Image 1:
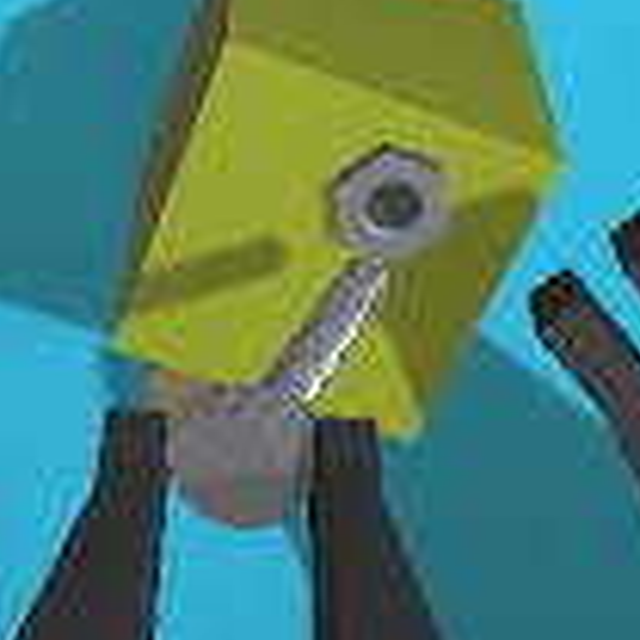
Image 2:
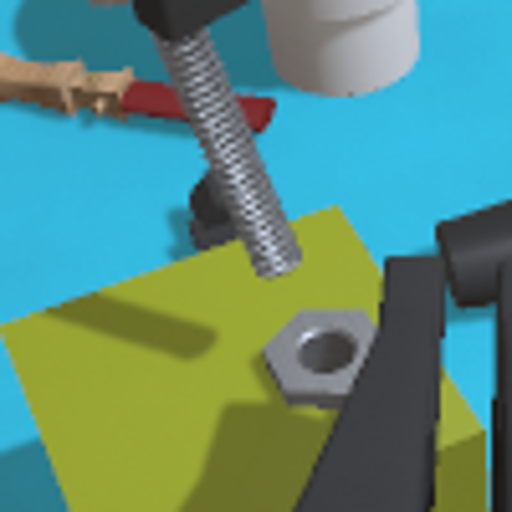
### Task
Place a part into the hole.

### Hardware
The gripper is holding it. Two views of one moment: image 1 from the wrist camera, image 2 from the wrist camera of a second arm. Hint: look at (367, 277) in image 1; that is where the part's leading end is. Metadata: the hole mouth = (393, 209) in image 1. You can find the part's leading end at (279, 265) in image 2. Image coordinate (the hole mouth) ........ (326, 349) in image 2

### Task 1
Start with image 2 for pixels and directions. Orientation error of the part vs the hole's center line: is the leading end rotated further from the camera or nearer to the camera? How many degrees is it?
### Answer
nearer, 19 deg
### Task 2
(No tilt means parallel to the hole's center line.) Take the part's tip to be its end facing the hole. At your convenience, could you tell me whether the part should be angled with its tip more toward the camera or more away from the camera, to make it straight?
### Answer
Away
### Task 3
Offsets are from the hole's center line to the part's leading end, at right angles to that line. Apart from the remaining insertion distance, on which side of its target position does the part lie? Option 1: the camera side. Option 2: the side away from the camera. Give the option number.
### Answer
2
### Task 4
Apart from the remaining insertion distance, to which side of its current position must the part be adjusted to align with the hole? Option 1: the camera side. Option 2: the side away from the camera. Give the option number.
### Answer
1
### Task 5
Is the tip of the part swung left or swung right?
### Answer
It's swung right.
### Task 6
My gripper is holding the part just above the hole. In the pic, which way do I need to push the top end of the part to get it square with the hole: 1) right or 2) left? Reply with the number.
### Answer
1
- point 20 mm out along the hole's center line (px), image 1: (401, 296)
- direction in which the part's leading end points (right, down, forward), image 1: [0.37, -0.58, 0.72]
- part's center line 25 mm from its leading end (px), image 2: (194, 67)
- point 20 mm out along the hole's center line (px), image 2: (304, 229)
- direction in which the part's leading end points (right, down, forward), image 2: [0.28, 0.81, 0.52]
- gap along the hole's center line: 13.3 mm
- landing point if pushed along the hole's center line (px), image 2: (295, 343)
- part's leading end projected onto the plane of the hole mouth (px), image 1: (363, 221)
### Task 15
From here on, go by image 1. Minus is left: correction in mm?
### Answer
3.8 mm
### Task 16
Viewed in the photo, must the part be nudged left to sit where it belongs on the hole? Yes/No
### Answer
No
